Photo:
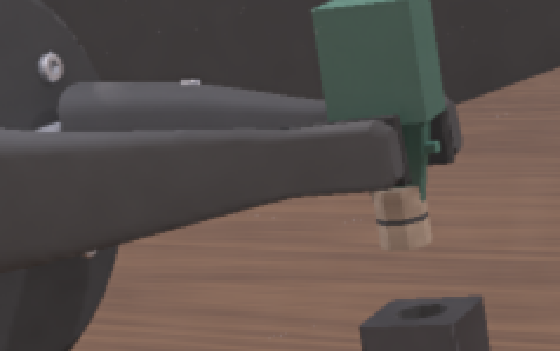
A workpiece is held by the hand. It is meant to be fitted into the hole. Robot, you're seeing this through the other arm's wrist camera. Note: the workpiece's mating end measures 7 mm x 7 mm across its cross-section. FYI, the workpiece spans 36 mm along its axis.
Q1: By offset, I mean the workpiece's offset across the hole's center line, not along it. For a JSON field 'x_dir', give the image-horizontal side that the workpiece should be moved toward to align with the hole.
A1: right
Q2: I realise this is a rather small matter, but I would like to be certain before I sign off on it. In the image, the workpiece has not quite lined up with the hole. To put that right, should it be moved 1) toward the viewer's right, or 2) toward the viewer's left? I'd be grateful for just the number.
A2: 1
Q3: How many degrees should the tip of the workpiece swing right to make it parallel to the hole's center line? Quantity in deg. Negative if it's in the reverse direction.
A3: 0
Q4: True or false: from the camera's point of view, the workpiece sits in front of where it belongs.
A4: False
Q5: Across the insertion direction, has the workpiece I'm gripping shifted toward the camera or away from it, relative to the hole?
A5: It has shifted away from the camera.
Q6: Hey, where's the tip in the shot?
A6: (406, 245)
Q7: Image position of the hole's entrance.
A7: (421, 311)
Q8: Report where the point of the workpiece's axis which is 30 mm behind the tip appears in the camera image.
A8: (376, 42)
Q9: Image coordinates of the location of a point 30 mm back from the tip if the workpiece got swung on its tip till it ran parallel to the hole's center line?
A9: (376, 42)
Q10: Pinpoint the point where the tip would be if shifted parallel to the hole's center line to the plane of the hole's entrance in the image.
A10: (414, 299)
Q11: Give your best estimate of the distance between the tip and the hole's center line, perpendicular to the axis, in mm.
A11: 7 mm
